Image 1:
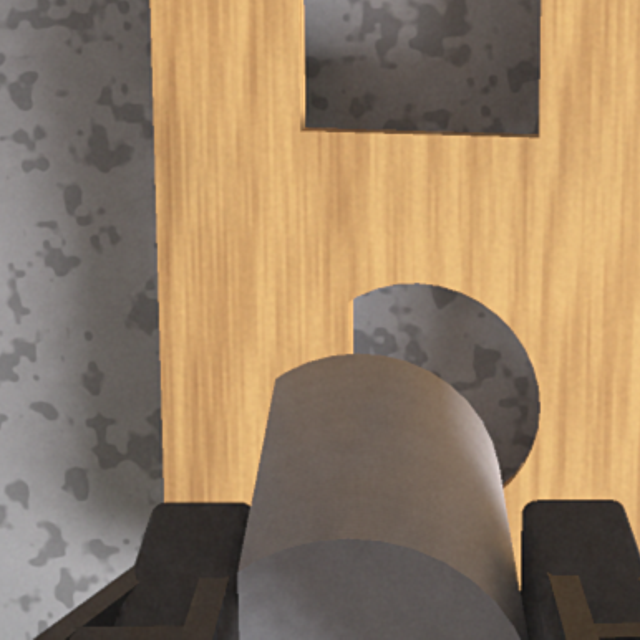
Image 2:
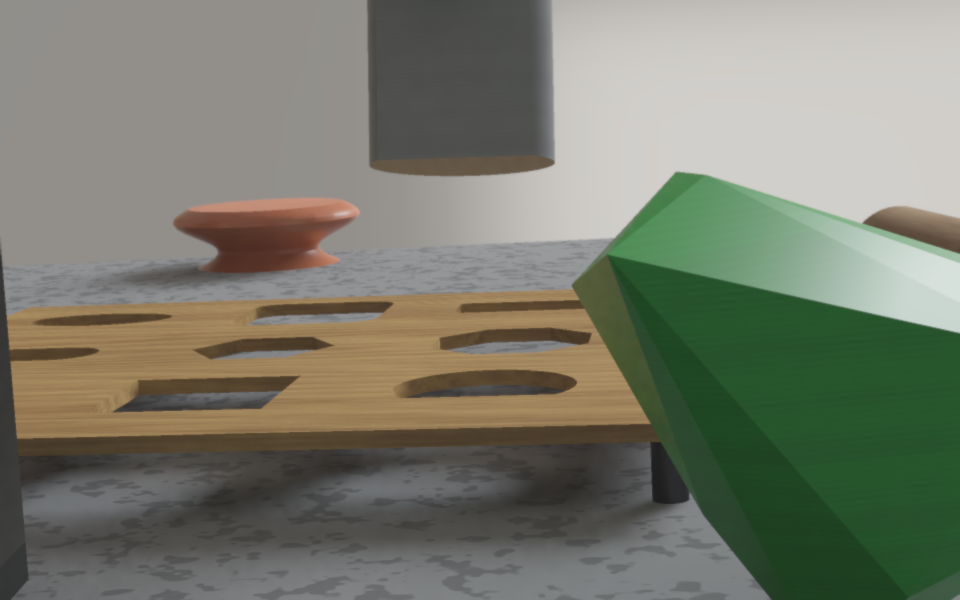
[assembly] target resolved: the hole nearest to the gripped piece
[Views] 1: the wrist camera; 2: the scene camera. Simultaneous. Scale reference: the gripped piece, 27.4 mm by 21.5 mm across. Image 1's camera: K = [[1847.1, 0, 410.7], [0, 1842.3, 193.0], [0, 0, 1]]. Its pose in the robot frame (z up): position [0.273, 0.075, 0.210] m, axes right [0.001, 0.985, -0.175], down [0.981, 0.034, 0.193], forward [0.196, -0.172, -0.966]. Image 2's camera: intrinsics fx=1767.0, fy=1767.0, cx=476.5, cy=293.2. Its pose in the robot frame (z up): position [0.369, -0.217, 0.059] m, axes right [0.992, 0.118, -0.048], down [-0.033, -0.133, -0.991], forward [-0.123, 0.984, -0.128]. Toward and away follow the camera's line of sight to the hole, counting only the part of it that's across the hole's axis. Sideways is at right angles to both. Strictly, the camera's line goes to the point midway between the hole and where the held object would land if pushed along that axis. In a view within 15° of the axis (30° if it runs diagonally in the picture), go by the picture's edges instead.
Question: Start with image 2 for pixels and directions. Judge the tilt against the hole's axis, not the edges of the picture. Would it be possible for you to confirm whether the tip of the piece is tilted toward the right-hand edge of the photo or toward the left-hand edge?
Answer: It is tilted toward the left-hand edge.

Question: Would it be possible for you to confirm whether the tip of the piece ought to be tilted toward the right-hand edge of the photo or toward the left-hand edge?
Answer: It ought to be tilted toward the right-hand edge.

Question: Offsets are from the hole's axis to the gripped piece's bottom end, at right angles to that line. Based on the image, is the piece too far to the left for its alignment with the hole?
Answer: Yes

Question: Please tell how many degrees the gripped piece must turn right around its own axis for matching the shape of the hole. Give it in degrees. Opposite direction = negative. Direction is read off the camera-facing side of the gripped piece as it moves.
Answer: 0

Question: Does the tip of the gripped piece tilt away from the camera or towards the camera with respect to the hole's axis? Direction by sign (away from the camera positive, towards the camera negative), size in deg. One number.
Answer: -11

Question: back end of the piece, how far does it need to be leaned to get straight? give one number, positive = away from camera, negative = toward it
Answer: -11°
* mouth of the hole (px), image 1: (418, 401)
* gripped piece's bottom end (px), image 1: (358, 489)
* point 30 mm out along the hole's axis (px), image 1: (365, 494)
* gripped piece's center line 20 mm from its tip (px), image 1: (355, 574)
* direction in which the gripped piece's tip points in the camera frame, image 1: [-0.01, -0.21, 0.98]
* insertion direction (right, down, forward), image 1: [0.17, -0.19, 0.97]
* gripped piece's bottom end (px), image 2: (462, 164)
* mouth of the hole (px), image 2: (484, 386)
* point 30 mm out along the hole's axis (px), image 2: (474, 185)
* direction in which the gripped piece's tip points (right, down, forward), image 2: [0.02, 1.00, -0.06]
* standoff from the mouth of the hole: 33.1 mm
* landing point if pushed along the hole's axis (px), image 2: (473, 386)
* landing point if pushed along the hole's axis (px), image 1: (417, 388)

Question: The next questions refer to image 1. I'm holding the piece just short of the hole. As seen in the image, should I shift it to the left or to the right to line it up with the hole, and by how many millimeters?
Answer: To the right, 0.8 mm

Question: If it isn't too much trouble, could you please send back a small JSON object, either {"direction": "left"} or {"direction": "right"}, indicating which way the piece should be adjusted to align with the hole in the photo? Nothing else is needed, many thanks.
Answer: {"direction": "right"}
